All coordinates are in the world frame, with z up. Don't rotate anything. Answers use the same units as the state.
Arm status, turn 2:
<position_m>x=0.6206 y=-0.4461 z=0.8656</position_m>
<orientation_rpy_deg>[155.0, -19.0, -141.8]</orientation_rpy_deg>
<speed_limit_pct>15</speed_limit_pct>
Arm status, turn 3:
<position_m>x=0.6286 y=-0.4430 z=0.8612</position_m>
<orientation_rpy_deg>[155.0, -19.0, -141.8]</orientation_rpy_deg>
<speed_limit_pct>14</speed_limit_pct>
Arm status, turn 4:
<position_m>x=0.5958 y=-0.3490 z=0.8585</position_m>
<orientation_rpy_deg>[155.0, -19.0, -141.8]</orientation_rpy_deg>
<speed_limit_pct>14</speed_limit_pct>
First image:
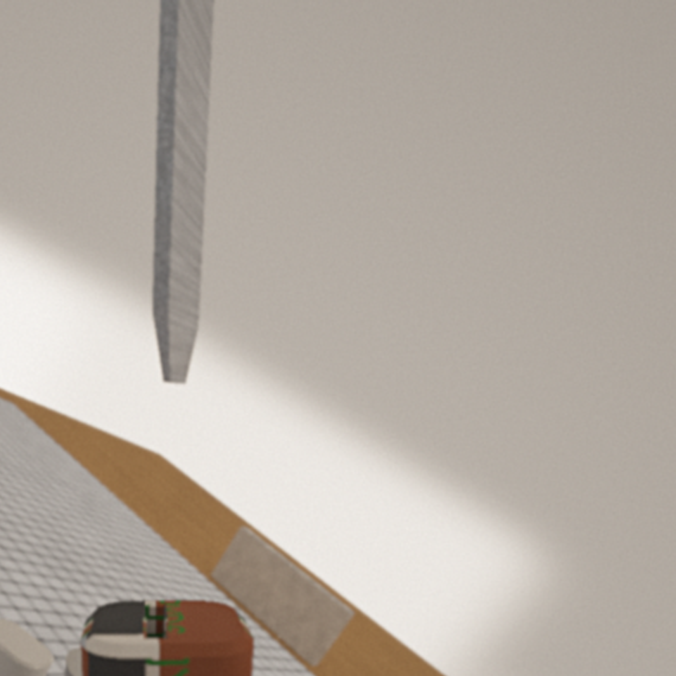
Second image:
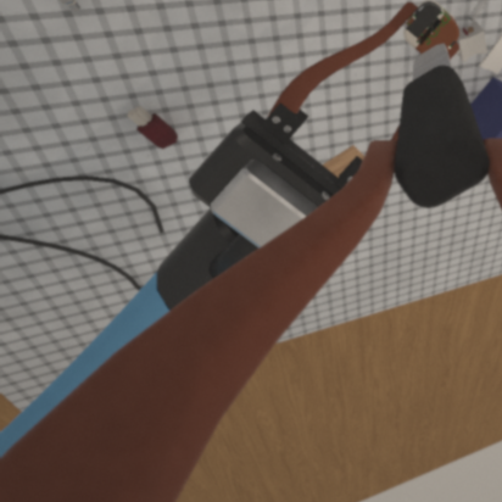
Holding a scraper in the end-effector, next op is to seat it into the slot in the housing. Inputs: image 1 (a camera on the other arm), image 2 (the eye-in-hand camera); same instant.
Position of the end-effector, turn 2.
x=0.6206 y=-0.4461 z=0.8656
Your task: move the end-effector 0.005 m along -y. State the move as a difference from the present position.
x=0.0000 y=-0.0050 z=0.0000
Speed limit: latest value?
14%
